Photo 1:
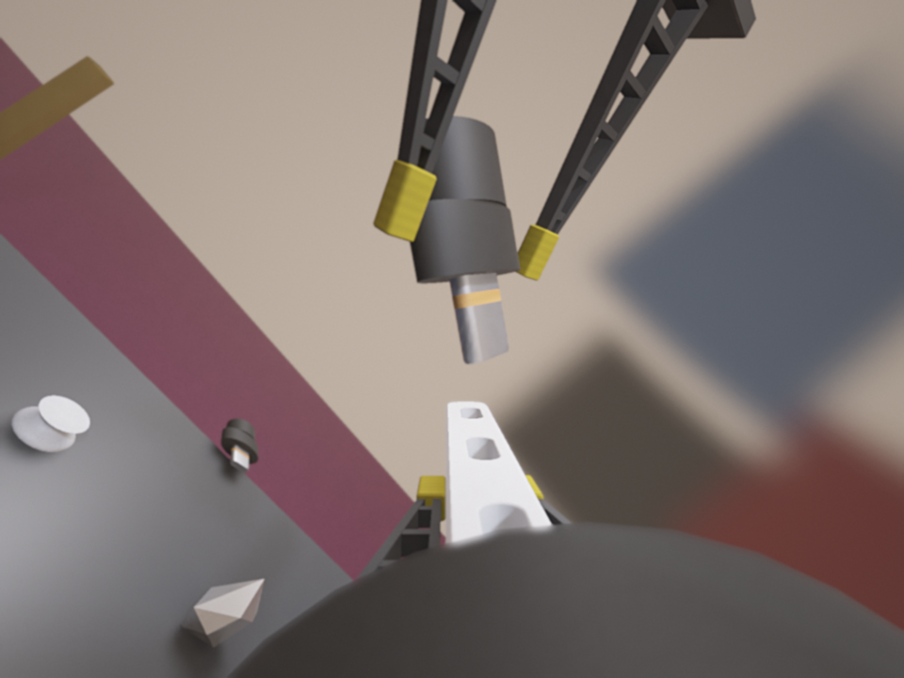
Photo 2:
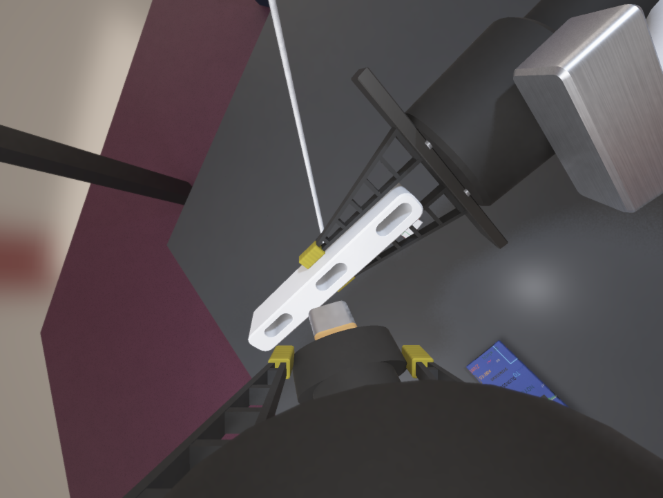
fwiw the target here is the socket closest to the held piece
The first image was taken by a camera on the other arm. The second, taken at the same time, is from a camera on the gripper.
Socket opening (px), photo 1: (481, 447)
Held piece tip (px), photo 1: (487, 357)
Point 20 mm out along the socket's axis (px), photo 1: (481, 375)
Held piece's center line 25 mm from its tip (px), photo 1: (472, 270)
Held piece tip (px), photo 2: (327, 308)
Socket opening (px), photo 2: (331, 277)
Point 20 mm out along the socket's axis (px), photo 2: (335, 299)
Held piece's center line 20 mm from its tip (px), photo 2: (338, 340)
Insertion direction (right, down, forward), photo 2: [-0.09, -0.48, 0.87]
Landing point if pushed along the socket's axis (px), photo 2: (323, 280)
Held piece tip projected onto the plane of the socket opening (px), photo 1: (487, 442)

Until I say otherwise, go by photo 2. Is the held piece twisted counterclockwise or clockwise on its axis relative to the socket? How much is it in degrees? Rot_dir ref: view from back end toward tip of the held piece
37.4° clockwise

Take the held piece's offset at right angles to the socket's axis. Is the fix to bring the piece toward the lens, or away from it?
Toward the lens, 1.2 mm.

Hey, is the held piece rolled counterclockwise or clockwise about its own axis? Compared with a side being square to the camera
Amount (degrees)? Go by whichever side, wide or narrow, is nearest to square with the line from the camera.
6.7° clockwise

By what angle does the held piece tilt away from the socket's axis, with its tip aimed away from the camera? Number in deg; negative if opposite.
-6.2

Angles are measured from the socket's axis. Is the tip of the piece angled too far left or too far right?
Too far left

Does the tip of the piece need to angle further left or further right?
Further right

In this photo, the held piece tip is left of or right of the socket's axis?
Left

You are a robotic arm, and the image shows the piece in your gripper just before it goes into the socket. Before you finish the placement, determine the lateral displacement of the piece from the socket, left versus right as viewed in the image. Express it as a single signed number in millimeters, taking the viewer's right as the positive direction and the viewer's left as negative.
-4.9 mm

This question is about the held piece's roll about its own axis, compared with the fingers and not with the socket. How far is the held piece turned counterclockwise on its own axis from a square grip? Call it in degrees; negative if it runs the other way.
7.6

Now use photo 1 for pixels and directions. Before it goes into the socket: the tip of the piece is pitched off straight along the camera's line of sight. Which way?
Away from the lens

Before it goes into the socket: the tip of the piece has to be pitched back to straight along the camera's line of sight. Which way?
Toward the lens

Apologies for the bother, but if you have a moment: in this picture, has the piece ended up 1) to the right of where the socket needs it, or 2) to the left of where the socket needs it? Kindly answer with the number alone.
1

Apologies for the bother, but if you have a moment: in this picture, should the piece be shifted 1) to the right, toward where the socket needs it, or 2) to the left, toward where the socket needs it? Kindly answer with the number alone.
2
